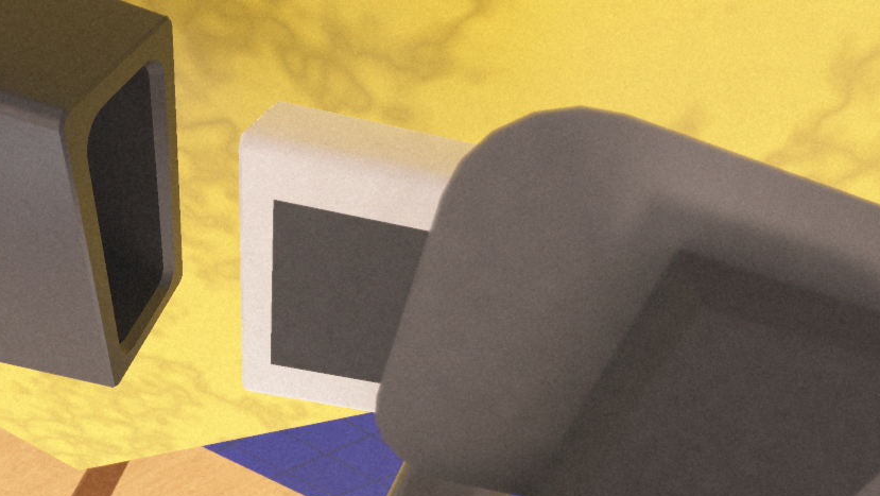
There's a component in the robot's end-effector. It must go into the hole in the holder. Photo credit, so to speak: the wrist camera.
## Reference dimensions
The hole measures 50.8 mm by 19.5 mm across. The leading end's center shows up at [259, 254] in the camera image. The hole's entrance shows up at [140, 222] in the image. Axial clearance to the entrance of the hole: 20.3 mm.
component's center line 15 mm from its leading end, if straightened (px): [348, 279]
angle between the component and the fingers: 88°
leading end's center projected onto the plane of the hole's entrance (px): [129, 218]

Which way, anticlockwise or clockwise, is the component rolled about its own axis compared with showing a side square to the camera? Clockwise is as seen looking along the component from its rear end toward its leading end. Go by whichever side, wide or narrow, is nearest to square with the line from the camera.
anticlockwise

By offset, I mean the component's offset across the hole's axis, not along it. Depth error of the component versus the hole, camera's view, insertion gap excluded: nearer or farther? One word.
nearer
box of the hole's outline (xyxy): [90, 60, 172, 353]

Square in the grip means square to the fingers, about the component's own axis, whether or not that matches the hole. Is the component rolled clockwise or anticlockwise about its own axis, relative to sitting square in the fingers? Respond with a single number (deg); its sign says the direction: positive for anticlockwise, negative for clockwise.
-3
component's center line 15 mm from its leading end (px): [349, 271]
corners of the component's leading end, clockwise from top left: [238, 136], [277, 101], [273, 334], [242, 390]

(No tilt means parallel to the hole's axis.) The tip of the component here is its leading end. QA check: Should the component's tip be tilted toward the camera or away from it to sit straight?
The tip should be tilted 6° toward the camera.

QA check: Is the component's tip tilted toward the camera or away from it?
The tip is tilted 6° away from the camera.

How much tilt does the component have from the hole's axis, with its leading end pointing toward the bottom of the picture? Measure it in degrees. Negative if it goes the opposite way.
5
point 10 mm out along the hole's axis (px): [202, 239]
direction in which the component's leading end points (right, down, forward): [-0.98, -0.19, -0.10]

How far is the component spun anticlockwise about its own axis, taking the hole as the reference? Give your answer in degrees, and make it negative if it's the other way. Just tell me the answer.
-13
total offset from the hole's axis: 0.51 cm
